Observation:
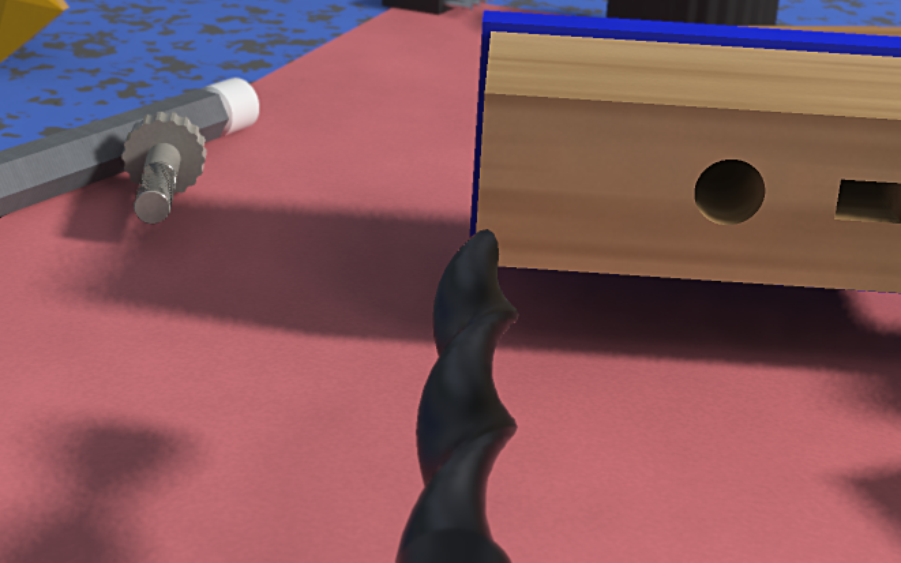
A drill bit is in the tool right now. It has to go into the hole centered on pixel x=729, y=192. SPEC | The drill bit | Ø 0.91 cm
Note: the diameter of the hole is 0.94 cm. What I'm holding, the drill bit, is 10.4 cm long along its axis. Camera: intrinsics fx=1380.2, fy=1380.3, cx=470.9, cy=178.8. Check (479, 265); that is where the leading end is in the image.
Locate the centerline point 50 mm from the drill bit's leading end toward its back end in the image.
(459, 519)
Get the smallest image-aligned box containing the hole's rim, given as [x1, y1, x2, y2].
[694, 159, 765, 224]
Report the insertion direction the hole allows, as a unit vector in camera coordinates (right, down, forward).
[0.04, -0.35, 0.94]
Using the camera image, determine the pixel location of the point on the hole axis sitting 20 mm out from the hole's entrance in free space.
(752, 251)
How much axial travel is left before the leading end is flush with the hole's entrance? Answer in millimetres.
29.8 mm
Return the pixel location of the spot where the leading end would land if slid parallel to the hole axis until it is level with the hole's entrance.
(487, 175)
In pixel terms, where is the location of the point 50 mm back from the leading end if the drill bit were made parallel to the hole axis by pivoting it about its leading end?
(459, 519)
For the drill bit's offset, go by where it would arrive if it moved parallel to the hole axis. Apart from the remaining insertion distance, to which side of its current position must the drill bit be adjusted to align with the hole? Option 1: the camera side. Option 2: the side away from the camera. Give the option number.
2
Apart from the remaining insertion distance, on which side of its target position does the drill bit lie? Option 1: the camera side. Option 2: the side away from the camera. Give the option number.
1
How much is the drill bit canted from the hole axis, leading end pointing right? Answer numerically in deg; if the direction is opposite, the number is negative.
0
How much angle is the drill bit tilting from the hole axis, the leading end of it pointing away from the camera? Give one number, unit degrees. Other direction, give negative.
0
